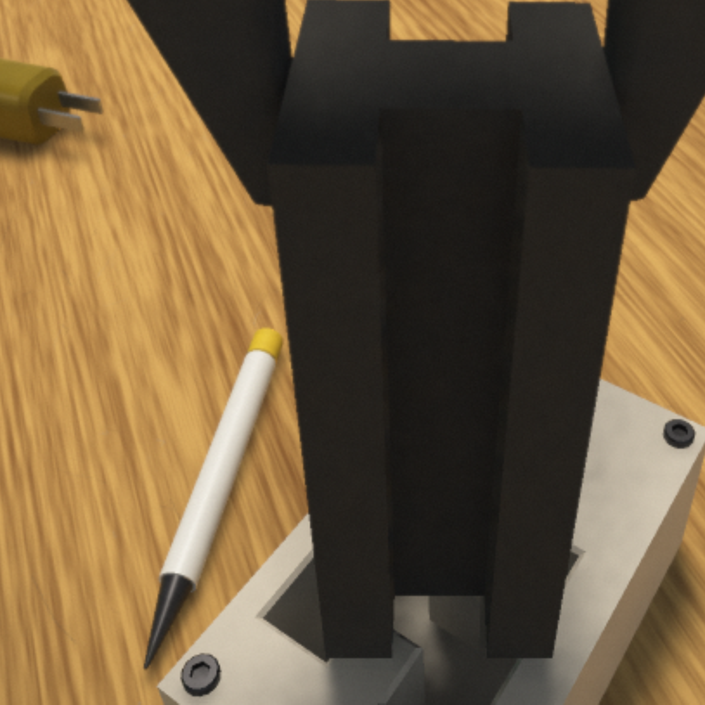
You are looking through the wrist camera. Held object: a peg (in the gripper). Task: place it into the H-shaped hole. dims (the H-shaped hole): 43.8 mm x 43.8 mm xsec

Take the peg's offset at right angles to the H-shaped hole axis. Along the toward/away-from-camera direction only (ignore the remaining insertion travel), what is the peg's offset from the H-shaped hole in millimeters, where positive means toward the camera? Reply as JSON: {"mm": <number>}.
{"mm": -4.4}

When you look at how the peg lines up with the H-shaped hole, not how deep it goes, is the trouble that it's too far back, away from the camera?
Yes

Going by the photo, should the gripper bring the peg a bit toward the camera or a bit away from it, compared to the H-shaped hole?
A bit toward the camera, 4.4 mm.

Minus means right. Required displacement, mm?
2.9 mm

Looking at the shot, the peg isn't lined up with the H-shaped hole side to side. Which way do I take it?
Left

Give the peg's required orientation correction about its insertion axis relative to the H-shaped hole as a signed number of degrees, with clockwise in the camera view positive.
34°
